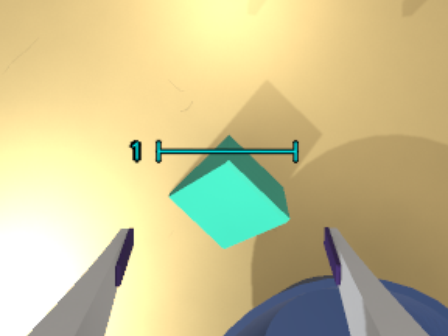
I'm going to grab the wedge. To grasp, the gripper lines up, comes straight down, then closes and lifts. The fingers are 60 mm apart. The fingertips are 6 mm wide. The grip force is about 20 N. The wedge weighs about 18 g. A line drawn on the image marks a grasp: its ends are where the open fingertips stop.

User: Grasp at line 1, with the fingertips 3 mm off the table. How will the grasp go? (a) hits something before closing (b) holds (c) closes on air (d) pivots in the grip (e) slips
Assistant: e
